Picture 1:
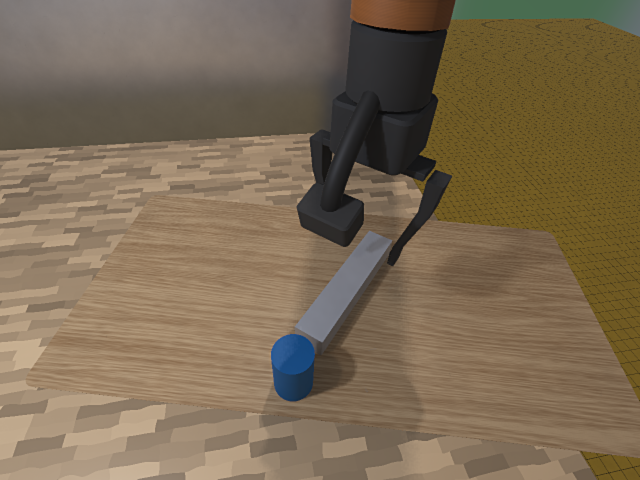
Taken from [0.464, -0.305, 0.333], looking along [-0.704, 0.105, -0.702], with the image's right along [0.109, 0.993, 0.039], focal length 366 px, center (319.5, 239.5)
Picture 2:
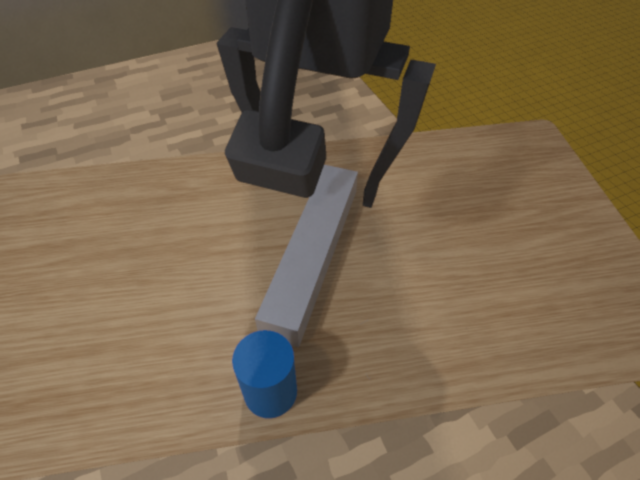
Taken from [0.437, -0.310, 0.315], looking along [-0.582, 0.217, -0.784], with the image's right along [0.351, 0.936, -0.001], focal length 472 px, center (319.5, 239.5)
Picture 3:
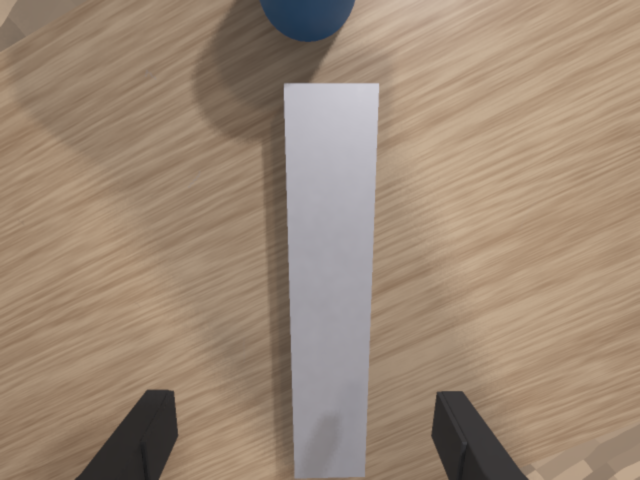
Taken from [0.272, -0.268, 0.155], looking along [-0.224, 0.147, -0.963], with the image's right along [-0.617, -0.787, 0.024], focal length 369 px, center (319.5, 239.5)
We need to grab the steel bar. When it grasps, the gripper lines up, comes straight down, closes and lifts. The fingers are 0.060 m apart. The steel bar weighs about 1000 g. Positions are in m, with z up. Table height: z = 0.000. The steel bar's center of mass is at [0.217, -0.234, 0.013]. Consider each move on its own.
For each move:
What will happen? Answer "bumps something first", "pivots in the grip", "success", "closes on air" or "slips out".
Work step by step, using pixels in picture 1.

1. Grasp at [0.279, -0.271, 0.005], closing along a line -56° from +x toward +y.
Open fingertips: [297, 360] and [342, 326]
Their height above the table: 0.005 m
Way in: a finger hits the plastic cylinder at [296, 334].
Answer: bumps something first

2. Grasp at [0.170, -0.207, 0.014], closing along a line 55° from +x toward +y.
Open fingertips: [341, 244] and [387, 262]
Their height above the table: 0.014 m
Way in: clear.
The fingers overlap it by 0.011 m from their tips.
Width at the pads: 0.031 m
Once gripped, the pads press on it head-on.
Weight: about 1000 g
Center of mass: [348, 285], 0.054 m horizontally from the middle of where it's gripped
That's more twist than the pads can resist.
Answer: pivots in the grip

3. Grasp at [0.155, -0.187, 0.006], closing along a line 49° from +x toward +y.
Open fingertips: [356, 237] and [398, 258]
Their height above the table: 0.006 m
Way in: clear.
The fingers overlap it by 0.019 m from their tips.
Width at the pads: 0.031 m
Once gripped, the pads press on it head-on.
Weight: about 1000 g
Center of mass: [348, 285], 0.079 m horizontally from the middle of where it's gripped
That's more twist than the pads can resist.
Answer: pivots in the grip

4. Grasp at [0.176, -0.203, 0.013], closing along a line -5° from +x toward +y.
Open fingertips: [365, 239] and [371, 276]
Their height above the table: 0.013 m
Way in: a finger hits the steel bar at [372, 269].
Answer: bumps something first

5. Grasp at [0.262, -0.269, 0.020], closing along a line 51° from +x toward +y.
Open fingertips: [296, 305] and [347, 334]
Their height above the table: 0.020 m
Way in: clear.
The fingers overlap it by 0.005 m from their tips.
Width at the pads: 0.031 m
Once gripped, the pads press on it head-on.
Weight: about 1000 g
Center of mass: [348, 285], 0.058 m horizontally from the middle of where it's gripped
That's more twist than the pads can resist.
Answer: pivots in the grip
